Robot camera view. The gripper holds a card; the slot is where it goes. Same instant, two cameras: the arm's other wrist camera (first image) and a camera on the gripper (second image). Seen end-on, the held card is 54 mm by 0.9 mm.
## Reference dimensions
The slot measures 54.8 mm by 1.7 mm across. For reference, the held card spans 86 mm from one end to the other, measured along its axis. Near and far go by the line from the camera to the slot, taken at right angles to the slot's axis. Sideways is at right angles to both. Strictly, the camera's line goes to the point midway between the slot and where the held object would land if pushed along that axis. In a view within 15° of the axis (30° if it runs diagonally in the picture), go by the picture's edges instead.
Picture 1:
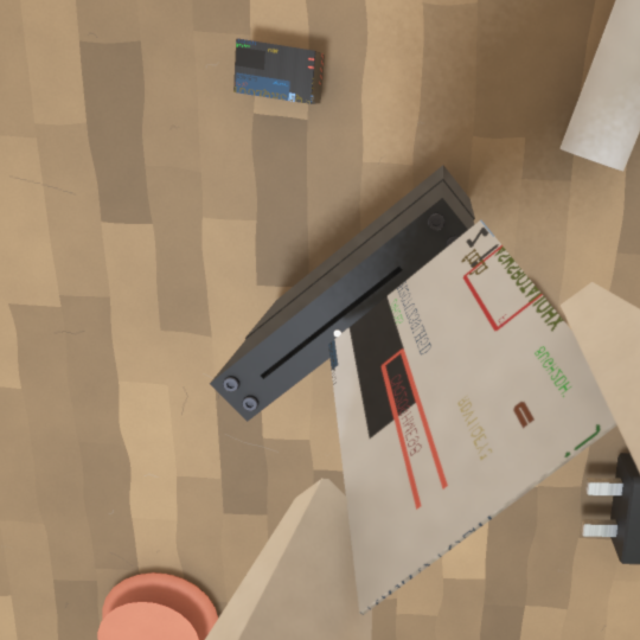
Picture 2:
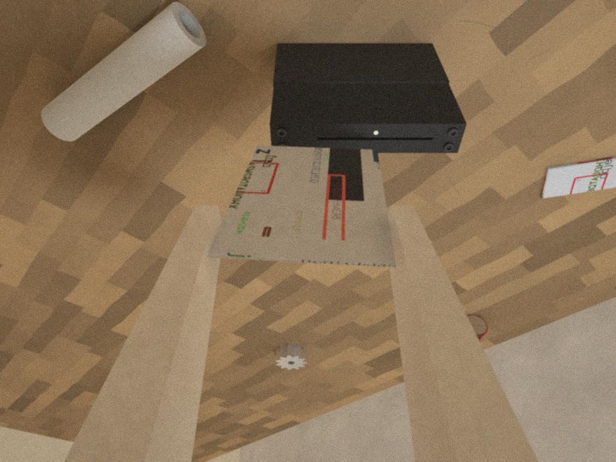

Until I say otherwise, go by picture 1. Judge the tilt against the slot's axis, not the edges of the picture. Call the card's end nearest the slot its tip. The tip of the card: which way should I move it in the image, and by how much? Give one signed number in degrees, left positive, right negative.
-15°
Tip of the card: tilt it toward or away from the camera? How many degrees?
Away, 4°
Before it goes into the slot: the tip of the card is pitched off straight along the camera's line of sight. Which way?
Toward the lens
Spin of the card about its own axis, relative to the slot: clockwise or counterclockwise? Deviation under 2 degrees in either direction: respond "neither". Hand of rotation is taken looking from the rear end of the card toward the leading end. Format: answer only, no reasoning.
neither
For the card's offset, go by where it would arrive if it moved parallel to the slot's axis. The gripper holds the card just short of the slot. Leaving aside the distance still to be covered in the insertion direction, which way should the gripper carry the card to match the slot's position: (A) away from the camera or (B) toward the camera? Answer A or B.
A
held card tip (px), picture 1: (404, 283)
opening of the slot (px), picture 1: (329, 324)
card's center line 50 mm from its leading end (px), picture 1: (444, 385)
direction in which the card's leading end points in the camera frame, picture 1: [-0.22, -0.43, 0.87]
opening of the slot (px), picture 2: (375, 138)
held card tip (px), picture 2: (317, 148)
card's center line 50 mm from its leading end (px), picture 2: (309, 201)
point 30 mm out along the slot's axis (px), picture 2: (382, 180)
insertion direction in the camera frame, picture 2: [0.00, -0.73, 0.68]
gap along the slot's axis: 10.5 mm
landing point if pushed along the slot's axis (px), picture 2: (316, 134)
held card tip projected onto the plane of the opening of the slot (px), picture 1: (406, 273)
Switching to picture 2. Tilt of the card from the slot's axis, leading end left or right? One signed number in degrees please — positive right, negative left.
+2
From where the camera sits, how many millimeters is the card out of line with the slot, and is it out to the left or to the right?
26.9 mm, to the left
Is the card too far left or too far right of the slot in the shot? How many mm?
Left, 26.9 mm
